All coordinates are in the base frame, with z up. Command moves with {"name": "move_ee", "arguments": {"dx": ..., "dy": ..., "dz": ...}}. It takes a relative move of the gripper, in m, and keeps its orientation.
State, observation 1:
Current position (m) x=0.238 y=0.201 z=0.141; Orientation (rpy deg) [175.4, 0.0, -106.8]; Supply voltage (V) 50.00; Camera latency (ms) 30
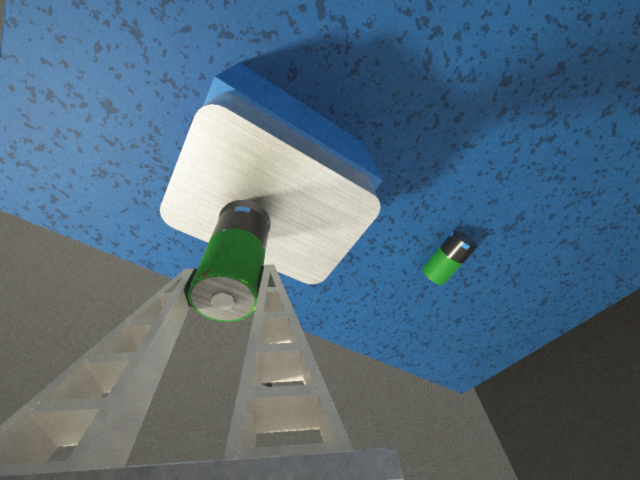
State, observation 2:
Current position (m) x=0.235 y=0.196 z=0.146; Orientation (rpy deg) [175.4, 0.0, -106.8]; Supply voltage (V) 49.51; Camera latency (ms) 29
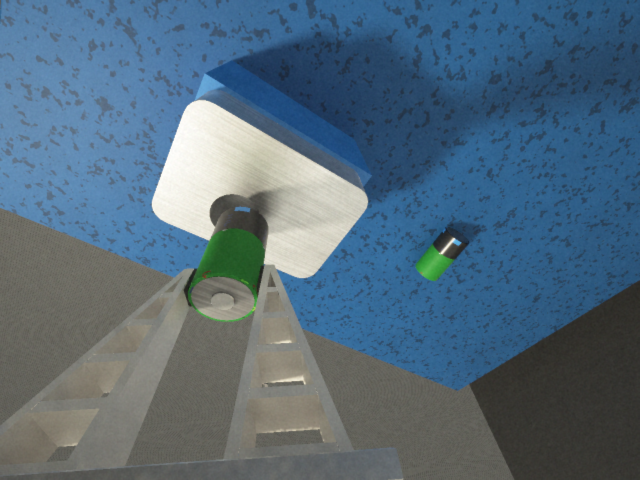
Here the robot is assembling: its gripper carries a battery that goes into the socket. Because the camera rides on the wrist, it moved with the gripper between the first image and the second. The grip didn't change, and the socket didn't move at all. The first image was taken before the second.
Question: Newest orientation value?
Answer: [175.4, 0.0, -106.8]
